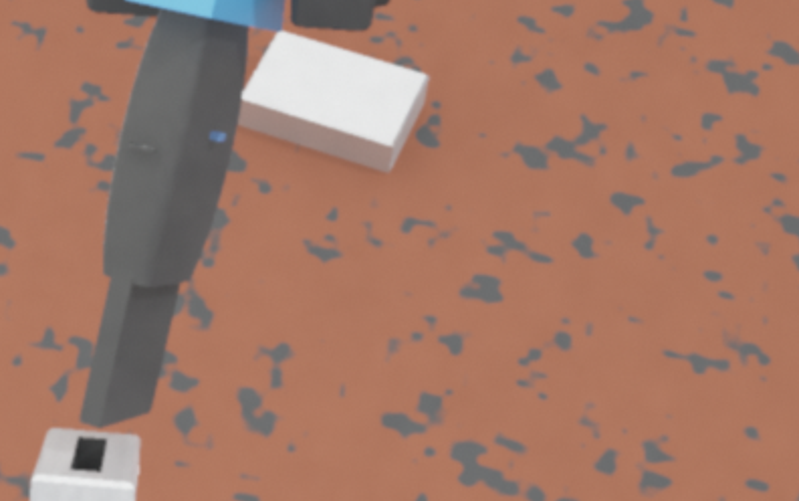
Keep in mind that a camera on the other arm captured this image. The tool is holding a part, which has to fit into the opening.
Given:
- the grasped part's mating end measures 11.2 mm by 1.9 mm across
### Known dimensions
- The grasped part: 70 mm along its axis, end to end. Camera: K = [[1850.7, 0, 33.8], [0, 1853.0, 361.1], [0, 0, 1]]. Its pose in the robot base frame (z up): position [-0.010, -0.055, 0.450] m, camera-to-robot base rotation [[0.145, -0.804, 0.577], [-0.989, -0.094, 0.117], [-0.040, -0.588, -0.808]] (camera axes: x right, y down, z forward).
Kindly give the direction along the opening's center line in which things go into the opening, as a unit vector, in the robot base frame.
[-0.69, 0.00, -0.73]

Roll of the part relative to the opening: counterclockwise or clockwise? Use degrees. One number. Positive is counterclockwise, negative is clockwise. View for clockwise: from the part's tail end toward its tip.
-21.4

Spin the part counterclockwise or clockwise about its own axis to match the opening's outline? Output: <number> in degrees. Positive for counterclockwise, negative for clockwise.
21.4

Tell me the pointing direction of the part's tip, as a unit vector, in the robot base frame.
[-0.68, 0.14, -0.72]

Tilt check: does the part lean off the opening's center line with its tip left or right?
Left

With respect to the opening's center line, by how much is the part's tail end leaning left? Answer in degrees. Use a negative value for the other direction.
-7.9

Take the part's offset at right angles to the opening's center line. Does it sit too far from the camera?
Yes.

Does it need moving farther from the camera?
No.
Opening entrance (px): (89, 453)
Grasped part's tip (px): (115, 417)
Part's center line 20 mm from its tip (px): (168, 184)
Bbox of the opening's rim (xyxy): [69, 436, 107, 472]
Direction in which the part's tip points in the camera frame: [-0.21, 0.96, 0.20]
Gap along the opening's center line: 2.4 mm
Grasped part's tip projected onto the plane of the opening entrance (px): (113, 445)
